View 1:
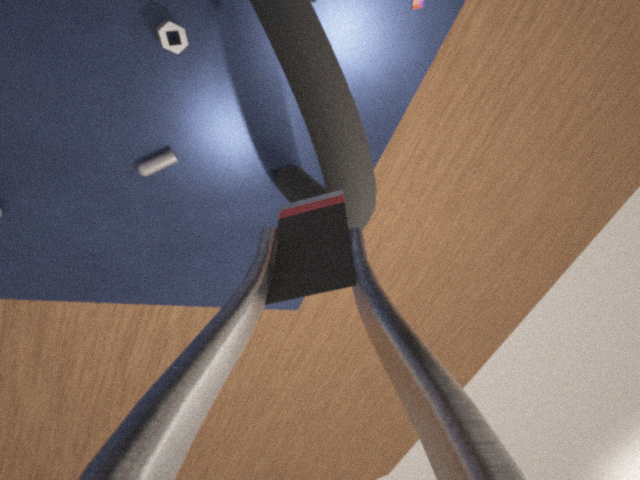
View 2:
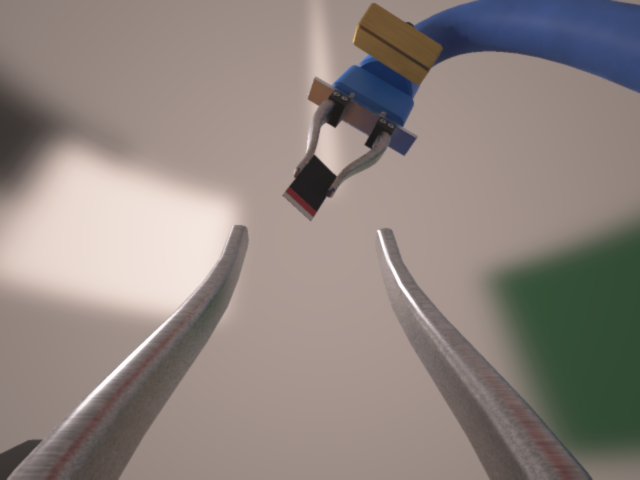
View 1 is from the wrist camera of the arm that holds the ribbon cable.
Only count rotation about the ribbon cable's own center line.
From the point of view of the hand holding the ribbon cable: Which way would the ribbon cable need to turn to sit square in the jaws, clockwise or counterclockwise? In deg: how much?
Clockwise, 17.8°
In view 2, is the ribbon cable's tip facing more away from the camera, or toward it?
Toward
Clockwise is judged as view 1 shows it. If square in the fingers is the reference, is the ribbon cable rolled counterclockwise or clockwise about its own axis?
Counterclockwise
